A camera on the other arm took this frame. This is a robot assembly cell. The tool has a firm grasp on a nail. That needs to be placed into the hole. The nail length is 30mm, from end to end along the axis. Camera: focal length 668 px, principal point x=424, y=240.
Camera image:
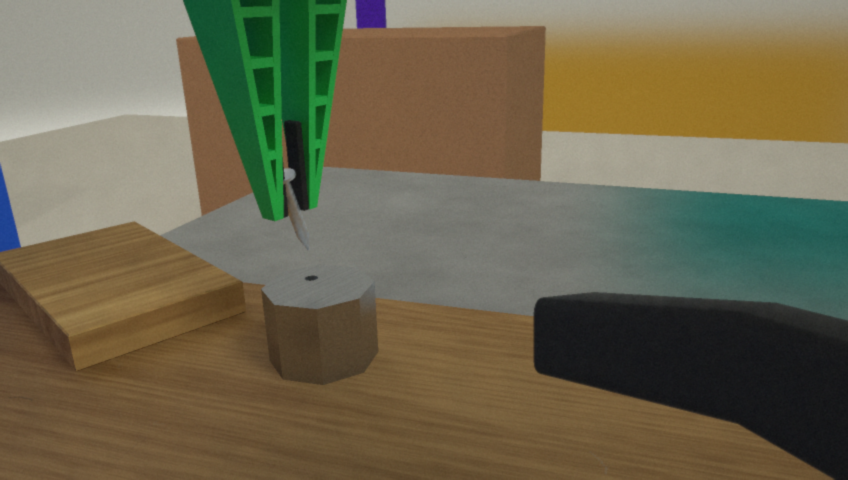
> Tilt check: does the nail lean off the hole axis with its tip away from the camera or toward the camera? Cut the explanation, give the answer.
away

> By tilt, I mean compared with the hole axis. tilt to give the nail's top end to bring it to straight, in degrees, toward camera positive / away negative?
-12°
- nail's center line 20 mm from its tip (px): x=290, y=201
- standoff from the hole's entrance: 9.9 mm

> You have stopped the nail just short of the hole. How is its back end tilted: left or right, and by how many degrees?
Left, 13°

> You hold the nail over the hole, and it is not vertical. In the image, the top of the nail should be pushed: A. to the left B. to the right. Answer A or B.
B
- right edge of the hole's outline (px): x=317, y=277
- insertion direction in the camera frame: [0.03, 0.94, 0.34]
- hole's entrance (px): x=311, y=278
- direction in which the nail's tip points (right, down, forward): [0.21, 0.81, 0.54]
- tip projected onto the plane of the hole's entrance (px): x=310, y=275

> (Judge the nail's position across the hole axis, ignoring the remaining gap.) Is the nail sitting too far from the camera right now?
Yes

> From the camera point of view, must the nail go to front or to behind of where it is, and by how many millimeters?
To front, 2.1 mm
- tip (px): x=308, y=249

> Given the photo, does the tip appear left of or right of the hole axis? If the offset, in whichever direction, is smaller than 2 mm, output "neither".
neither
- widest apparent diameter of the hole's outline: 13 px
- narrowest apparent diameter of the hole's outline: 5 px
